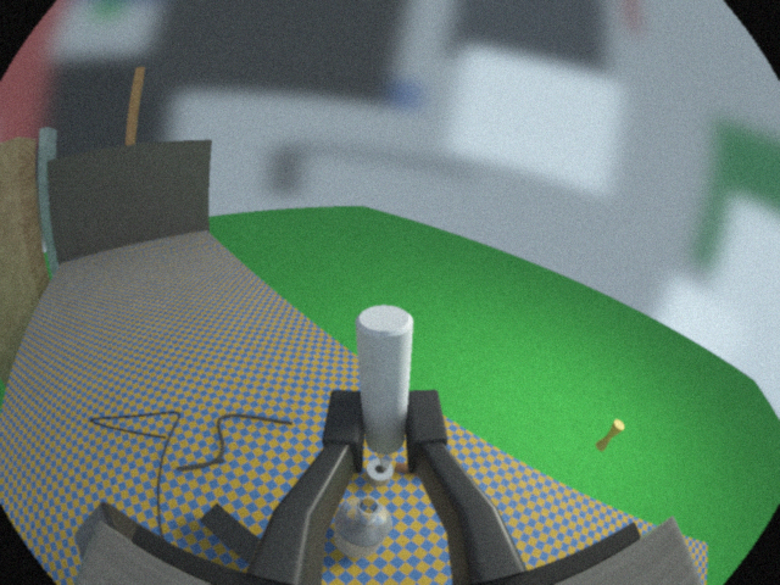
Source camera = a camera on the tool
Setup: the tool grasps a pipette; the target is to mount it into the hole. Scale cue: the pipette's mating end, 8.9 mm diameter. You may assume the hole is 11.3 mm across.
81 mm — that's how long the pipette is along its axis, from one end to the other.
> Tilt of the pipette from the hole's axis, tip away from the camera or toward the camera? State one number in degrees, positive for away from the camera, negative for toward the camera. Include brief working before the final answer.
If it were straight, the pipette would be seen about 29° from end-on
It's seen about 27° from end-on
Its top leans 29 - 27 = 2° toward the camera, so its tip points away from the camera
Answer: 2
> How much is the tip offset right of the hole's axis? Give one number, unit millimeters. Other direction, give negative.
2.2
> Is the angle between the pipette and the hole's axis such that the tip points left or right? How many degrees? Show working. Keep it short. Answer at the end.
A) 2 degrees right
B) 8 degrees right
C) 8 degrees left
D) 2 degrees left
Tip at (385, 470)
50 mm back along its center line: (384, 398)
If it were straight, that would be at (408, 399)
The difference has a component of 22.8 px left
At about 3.12 px/mm, that's 22.8 / 3.12 = 7.3 mm
Its top leans asin(7.3 / 50) = 8° that way, so its tip points right
Answer: B
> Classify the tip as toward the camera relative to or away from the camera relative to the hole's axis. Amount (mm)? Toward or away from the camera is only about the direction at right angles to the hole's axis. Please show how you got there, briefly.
Tip at (385, 470), hole at (368, 505)
Gap along the axis ≈ 63.7 mm
Pushed straight in, it lands at (369, 512)
Its miss has a component of 6.2 px toward the camera
Scale that way ≈ 1.37 px/mm
Offset = 6.2 / 1.37 = 4.5 mm
Answer: Toward, 4.5 mm
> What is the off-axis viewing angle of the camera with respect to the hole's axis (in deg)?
21 degrees
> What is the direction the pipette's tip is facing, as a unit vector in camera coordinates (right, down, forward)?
[-0.01, 0.90, 0.43]
